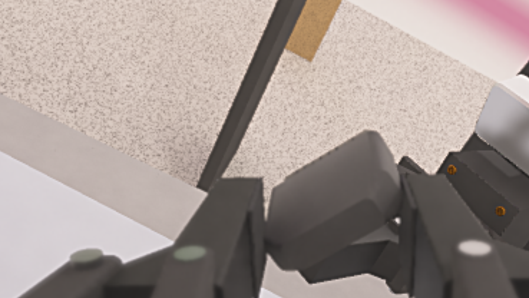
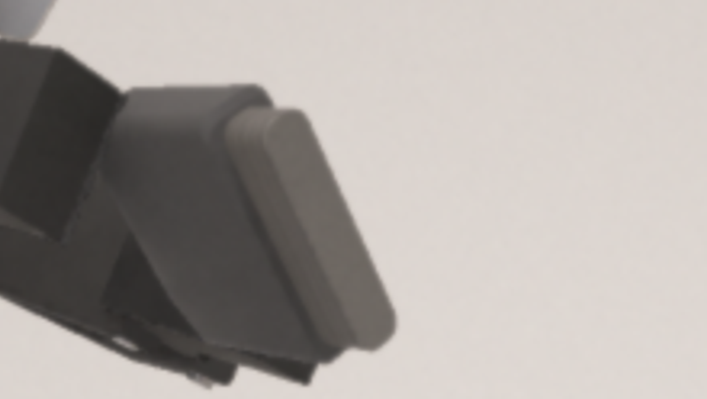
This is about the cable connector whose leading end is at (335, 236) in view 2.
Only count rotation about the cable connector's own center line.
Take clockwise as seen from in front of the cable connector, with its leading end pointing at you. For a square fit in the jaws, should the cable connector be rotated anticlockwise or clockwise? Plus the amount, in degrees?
Anticlockwise, 31 degrees

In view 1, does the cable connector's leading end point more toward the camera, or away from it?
Away

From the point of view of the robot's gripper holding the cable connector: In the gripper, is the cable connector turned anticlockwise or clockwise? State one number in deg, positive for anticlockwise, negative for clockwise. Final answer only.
31

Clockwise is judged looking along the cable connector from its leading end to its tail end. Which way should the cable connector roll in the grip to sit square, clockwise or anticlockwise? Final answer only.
Anticlockwise

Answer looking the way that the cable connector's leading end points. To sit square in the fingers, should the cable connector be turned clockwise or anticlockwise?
Clockwise
